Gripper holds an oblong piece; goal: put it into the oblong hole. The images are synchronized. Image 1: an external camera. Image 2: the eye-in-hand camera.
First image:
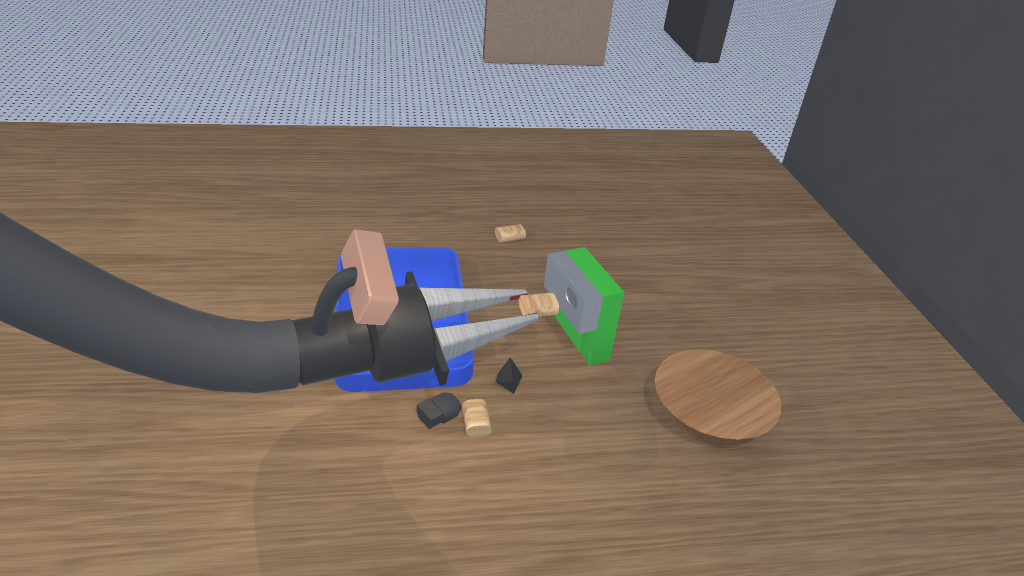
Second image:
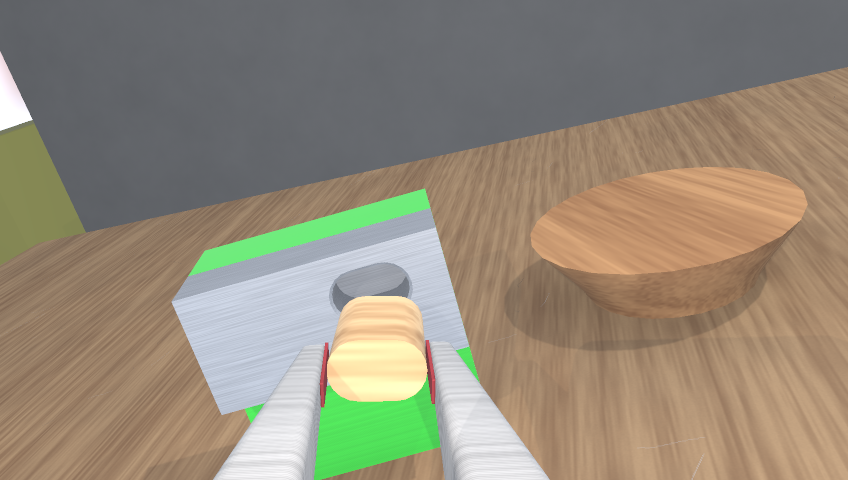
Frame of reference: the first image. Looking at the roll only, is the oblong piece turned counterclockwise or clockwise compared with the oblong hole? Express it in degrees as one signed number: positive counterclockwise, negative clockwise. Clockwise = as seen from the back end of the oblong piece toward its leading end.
-16
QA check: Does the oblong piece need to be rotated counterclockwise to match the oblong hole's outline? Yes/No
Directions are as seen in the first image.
Yes
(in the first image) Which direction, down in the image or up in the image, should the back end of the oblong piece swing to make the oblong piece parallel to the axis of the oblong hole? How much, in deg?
Down, 6°
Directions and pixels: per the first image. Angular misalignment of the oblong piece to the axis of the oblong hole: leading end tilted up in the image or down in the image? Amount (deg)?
Down, 6°
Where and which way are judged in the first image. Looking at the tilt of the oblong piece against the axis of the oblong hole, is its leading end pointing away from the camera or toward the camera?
Away
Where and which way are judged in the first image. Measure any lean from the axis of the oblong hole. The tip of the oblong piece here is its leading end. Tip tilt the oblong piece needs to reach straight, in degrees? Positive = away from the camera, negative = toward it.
-5°
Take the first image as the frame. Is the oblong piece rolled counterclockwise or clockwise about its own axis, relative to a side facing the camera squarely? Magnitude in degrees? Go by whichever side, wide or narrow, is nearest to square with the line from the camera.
Counterclockwise, 35°
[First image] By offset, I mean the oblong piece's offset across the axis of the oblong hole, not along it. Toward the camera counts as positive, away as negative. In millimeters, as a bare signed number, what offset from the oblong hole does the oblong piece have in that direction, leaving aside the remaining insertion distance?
1.8
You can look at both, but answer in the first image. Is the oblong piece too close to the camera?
Yes.
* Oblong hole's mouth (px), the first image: (571, 297)
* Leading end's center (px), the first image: (553, 303)
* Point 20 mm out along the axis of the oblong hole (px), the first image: (552, 301)
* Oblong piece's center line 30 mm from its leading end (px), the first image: (524, 306)
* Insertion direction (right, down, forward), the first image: [0.92, -0.18, 0.36]
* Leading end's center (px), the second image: (381, 322)
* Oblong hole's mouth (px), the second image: (370, 292)
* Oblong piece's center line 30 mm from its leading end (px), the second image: (377, 368)
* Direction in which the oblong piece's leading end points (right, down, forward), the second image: [-0.03, -0.21, 0.98]
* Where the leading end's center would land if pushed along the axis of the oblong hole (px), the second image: (380, 291)
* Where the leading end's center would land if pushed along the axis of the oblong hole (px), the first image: (572, 299)
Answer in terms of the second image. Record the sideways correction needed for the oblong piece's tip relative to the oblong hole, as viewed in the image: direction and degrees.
Left, 2°
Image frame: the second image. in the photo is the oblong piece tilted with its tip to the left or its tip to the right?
right
